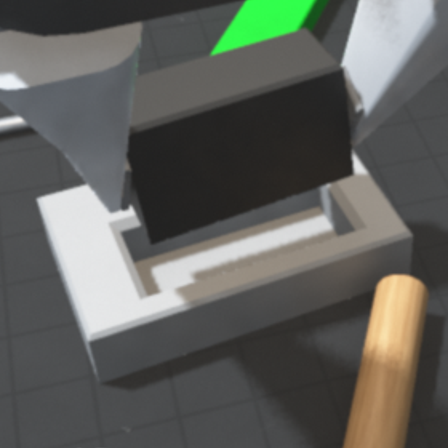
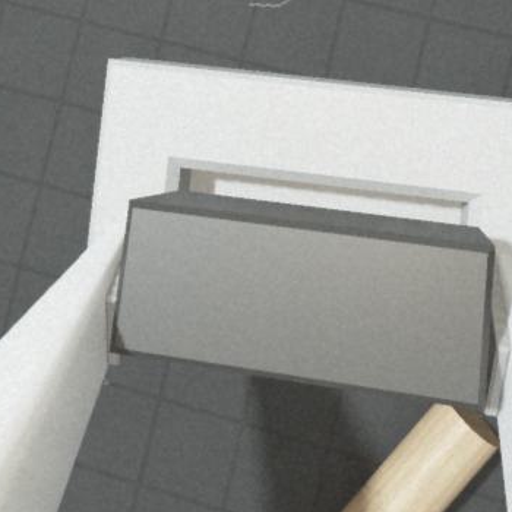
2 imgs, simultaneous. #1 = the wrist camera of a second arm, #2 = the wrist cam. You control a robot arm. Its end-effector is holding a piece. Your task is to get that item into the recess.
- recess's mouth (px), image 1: [238, 225]
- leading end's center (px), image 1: [241, 188]
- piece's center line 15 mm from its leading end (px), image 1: [231, 134]
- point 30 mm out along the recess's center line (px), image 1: [229, 125]
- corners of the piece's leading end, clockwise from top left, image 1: [132, 199], [318, 138], [349, 177], [154, 244]
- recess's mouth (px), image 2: [315, 251]
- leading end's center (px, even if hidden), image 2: [319, 270]
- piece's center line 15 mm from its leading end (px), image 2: [309, 284]
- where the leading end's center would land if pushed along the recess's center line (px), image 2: [323, 253]
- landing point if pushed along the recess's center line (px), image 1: [244, 224]
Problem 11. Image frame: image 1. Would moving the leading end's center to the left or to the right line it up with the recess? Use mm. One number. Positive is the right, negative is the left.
-1.4
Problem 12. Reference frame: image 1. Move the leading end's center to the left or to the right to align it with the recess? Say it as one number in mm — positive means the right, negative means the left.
-1.4
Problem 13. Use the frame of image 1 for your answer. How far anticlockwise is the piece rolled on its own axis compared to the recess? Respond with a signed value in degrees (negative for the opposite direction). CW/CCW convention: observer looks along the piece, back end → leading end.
0
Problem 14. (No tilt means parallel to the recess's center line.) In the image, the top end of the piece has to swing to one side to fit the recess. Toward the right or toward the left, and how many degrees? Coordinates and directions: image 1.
Toward the right, 5°
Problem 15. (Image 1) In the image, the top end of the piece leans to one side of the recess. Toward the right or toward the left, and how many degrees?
Toward the left, 5°
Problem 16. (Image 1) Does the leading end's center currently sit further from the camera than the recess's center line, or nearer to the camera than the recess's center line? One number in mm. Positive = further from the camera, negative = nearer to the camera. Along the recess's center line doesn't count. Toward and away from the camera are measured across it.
0.2
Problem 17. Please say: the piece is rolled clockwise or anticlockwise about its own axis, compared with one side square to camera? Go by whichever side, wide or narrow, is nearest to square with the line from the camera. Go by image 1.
anticlockwise
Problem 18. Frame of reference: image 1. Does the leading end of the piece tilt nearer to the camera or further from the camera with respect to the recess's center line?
nearer
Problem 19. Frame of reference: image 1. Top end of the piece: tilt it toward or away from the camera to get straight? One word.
toward
